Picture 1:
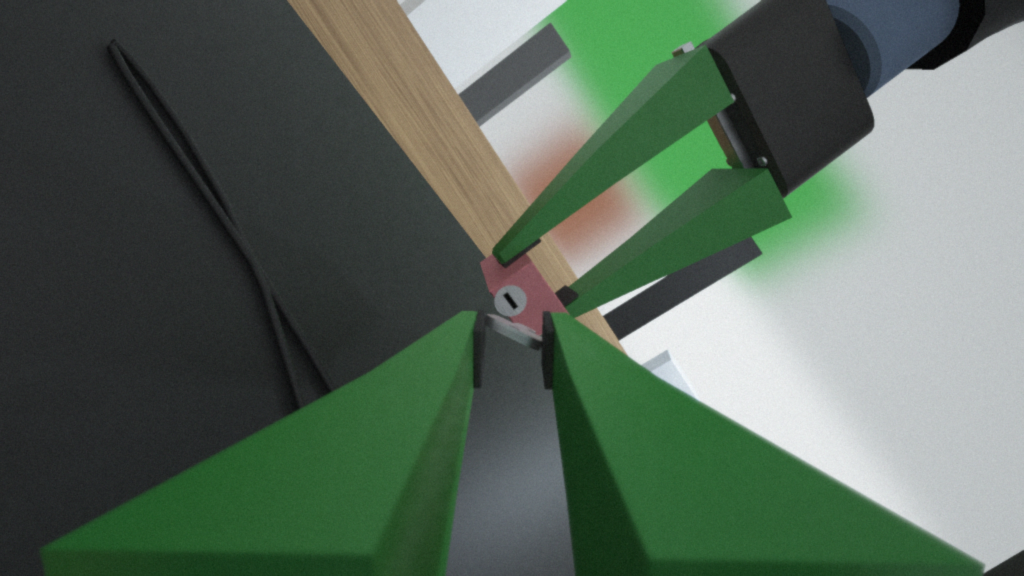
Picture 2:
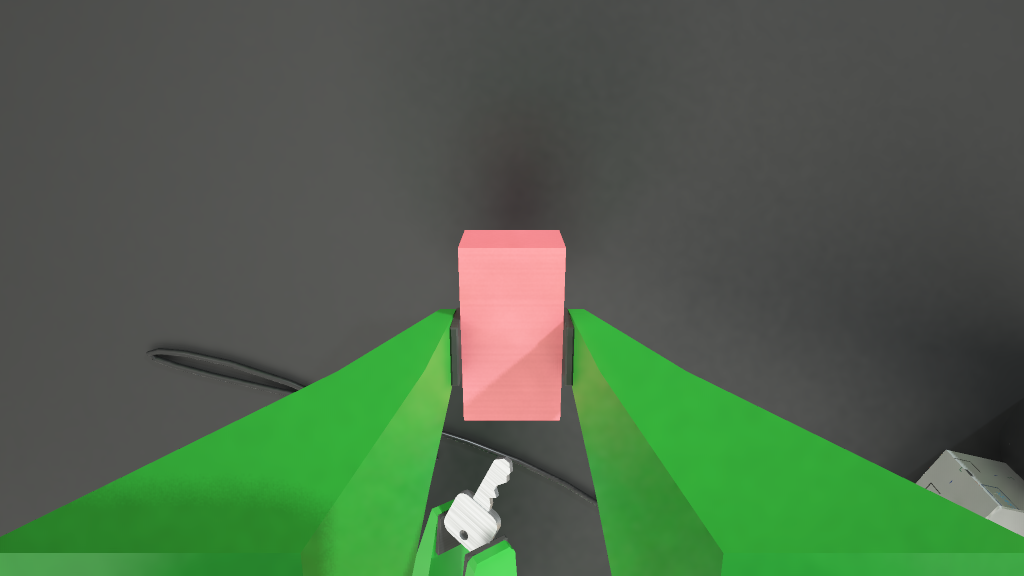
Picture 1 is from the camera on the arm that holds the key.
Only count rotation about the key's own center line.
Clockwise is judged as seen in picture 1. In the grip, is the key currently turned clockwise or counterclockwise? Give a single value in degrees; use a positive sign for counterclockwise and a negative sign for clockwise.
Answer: -24.9
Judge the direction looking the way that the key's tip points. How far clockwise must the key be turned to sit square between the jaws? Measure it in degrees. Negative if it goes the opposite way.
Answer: -24.9
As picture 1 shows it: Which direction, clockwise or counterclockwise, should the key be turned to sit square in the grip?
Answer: Counterclockwise
